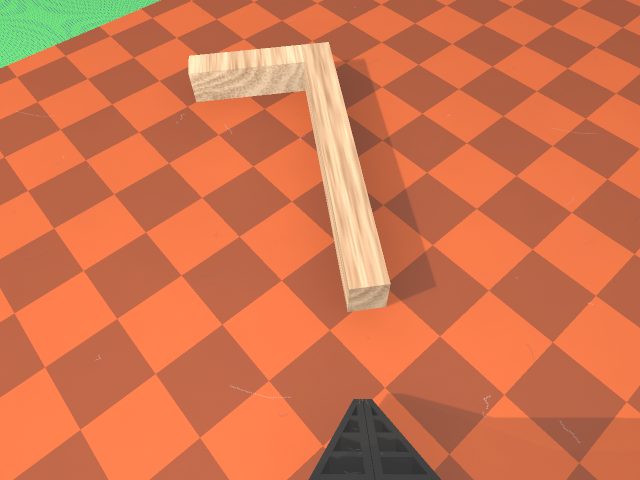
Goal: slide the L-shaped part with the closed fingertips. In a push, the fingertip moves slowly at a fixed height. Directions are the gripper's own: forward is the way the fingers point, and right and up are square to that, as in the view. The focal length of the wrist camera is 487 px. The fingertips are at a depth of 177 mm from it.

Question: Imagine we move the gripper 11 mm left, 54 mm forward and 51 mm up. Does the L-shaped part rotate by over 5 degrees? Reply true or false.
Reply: false

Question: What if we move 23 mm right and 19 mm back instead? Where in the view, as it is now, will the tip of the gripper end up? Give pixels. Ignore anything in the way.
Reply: [437, 441]
